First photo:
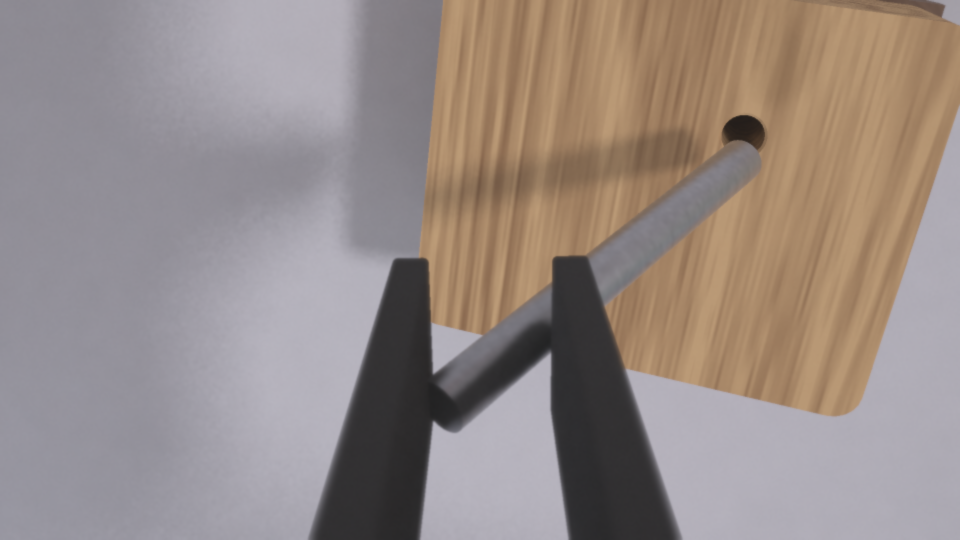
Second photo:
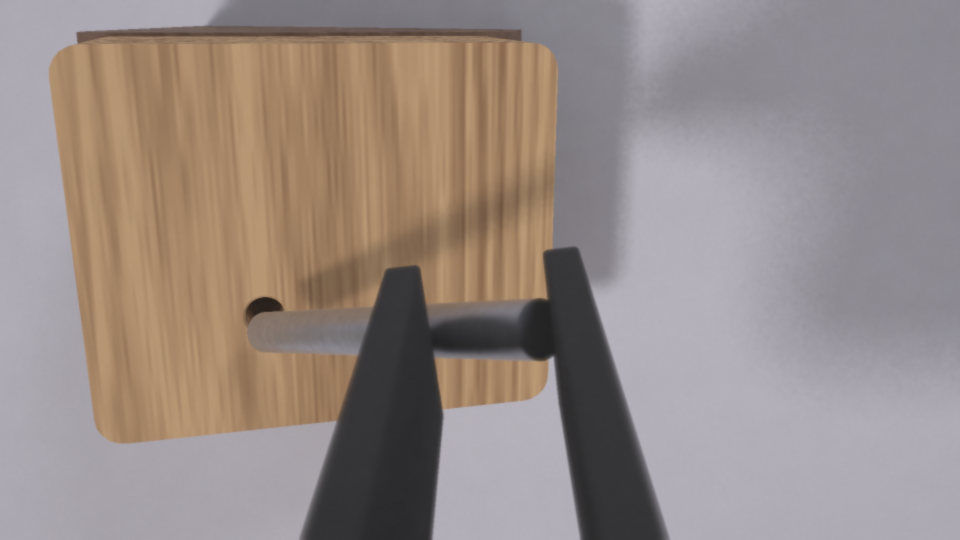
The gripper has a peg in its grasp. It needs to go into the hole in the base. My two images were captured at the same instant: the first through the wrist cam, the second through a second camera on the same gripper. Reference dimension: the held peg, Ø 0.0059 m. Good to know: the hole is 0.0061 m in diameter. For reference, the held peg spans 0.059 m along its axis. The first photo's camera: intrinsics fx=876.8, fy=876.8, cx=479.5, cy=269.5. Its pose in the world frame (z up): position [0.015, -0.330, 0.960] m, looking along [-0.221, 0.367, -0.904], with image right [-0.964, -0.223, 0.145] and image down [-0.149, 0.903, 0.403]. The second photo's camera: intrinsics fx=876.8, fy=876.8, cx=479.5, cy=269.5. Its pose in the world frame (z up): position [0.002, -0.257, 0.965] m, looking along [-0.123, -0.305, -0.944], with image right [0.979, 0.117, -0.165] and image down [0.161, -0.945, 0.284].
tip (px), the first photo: (741, 160)
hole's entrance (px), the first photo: (742, 136)
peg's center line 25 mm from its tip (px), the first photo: (637, 245)
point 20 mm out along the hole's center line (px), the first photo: (742, 169)
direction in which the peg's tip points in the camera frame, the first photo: [0.66, -0.48, 0.58]
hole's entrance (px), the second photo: (265, 316)
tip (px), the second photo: (266, 332)
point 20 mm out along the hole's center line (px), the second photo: (269, 364)
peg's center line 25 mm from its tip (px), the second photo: (354, 331)
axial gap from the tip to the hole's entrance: 10 mm
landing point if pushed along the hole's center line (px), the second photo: (264, 309)
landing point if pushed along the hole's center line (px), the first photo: (741, 143)
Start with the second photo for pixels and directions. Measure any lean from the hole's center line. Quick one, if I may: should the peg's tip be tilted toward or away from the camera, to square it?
Toward
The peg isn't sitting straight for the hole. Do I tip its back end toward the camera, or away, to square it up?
Away
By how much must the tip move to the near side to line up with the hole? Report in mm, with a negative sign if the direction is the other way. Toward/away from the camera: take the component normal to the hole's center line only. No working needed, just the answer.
-1
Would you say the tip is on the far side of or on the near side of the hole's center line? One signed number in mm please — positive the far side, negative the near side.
-1
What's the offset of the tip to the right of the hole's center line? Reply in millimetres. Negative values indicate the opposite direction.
0
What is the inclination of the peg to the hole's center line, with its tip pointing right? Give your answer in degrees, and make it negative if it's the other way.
-24.8
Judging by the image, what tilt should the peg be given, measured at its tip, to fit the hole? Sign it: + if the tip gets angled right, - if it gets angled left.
24.8°
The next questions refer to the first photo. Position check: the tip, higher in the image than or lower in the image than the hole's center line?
lower
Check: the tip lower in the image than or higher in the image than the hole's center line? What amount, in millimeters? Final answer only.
1 mm lower
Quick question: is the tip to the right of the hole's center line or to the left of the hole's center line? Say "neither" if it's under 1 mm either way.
neither
